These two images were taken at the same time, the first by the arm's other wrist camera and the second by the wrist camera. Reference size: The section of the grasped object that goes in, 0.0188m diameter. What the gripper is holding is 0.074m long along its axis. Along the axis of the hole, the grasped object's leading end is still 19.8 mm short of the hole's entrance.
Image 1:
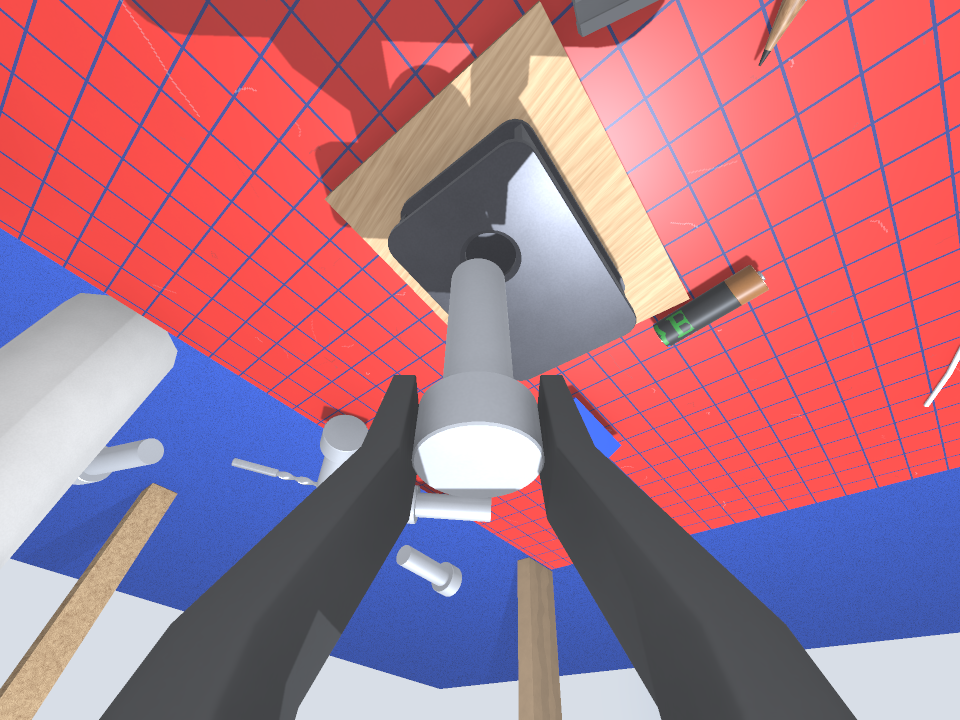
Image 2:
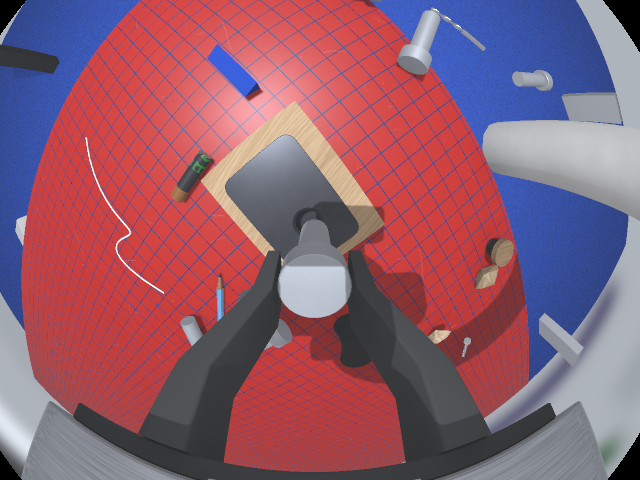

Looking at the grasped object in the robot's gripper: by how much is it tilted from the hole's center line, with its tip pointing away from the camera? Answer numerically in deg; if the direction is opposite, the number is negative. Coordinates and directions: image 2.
0.9
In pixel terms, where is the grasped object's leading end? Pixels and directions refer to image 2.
(314, 232)
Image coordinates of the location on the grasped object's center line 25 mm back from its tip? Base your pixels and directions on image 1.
(478, 326)
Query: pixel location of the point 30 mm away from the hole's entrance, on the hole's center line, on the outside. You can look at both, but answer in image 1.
(487, 303)
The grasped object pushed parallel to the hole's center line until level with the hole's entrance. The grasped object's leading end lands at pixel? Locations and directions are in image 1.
(481, 254)
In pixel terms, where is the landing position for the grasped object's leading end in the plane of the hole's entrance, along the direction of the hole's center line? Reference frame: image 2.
(313, 224)
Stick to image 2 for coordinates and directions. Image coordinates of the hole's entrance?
(308, 222)
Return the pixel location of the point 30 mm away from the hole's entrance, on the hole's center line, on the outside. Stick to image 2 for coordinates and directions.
(309, 235)
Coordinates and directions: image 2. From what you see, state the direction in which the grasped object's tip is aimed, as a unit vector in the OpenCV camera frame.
[0.00, -0.33, 0.94]
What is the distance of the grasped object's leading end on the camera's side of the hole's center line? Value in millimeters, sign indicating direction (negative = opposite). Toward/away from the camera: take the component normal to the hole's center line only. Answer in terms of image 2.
-2.2
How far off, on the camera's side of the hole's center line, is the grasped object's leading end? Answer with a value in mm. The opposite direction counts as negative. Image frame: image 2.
-2.2
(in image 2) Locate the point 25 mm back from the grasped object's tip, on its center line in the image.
(314, 245)
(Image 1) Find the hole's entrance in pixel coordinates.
(490, 259)
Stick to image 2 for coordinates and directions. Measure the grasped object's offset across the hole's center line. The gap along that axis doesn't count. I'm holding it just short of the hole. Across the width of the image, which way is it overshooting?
To the right.
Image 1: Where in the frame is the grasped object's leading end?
(478, 282)
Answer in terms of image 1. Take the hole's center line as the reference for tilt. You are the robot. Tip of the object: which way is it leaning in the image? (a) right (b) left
b
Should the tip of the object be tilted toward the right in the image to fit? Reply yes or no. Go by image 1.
yes
